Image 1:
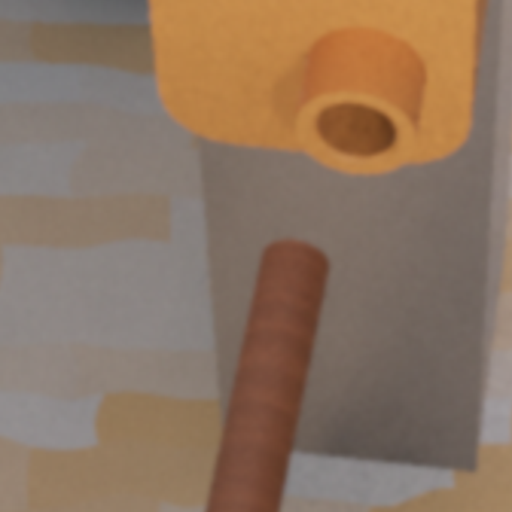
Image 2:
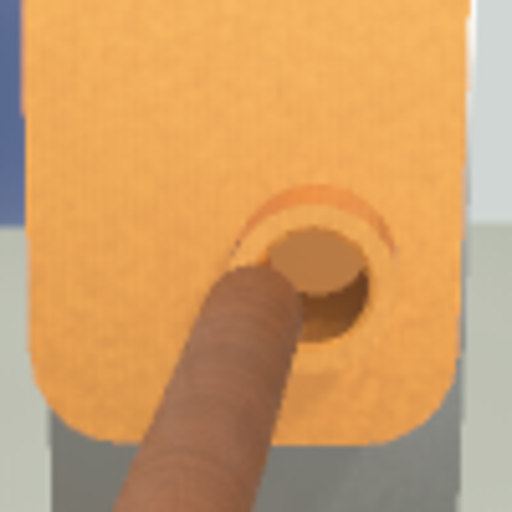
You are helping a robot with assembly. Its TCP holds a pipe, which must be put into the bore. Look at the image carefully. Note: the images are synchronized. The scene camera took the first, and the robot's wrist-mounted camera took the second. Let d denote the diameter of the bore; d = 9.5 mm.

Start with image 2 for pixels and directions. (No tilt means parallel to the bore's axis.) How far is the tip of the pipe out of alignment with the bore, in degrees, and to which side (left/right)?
1.6 degrees, right
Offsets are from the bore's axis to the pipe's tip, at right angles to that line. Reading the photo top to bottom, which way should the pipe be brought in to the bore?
Toward the bottom
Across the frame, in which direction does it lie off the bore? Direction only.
left
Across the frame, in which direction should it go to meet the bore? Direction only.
right
